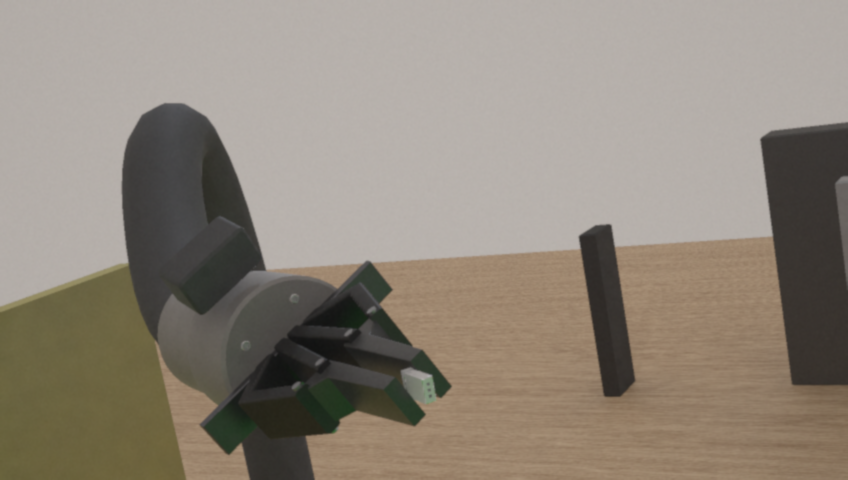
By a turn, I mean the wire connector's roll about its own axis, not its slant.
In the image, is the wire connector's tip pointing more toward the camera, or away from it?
toward

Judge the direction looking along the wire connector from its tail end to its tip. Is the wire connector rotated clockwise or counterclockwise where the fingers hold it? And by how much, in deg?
counterclockwise, 28 degrees
